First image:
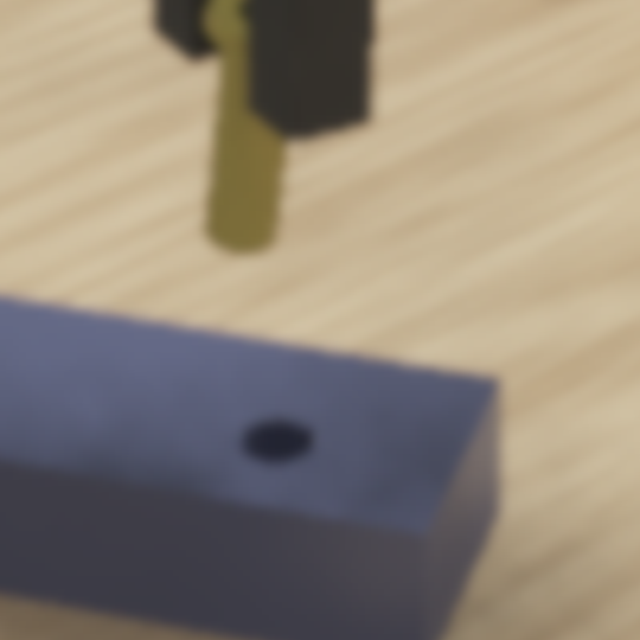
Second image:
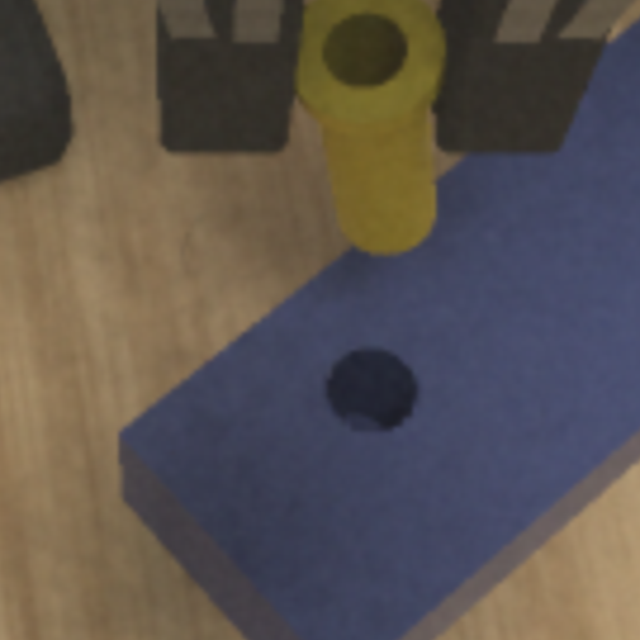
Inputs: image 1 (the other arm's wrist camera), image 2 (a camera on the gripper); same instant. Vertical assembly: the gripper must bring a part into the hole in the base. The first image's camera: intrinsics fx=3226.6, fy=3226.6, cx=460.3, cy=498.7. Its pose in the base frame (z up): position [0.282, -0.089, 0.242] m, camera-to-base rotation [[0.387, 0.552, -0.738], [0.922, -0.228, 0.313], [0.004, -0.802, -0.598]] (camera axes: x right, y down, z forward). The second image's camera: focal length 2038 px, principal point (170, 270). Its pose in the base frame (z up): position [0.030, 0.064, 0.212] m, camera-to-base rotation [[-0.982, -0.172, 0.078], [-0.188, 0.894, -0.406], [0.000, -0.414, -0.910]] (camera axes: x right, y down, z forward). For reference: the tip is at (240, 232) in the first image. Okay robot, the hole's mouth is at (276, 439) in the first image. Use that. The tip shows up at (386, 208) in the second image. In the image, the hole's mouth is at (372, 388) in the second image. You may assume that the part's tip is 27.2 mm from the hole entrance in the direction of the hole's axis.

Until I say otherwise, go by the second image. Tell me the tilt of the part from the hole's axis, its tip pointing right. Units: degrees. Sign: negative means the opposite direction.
8
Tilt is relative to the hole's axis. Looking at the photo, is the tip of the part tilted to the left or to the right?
To the right.
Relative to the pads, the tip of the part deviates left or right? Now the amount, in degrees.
9° right
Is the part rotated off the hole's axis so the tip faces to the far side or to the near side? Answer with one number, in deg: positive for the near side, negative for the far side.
-5
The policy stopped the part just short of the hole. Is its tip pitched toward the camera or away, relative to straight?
Its tip is pitched away from the camera.
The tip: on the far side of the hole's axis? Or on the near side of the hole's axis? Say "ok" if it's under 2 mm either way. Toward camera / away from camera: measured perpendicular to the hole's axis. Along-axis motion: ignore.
Far side
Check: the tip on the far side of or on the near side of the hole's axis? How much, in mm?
3.5 mm to the far side
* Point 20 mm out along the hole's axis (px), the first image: (270, 276)
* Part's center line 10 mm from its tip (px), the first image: (249, 149)
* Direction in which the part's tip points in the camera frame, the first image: [-0.13, 0.73, 0.67]
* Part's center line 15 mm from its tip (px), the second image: (374, 123)
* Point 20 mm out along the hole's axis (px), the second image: (395, 295)
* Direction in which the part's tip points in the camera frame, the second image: [0.15, 0.36, 0.92]
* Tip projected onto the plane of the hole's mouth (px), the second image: (356, 346)
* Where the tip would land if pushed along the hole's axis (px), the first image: (250, 457)
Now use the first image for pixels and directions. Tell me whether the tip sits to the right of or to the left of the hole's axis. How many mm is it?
2.8 mm left
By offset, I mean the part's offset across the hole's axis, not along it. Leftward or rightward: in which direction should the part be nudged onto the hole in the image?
Rightward
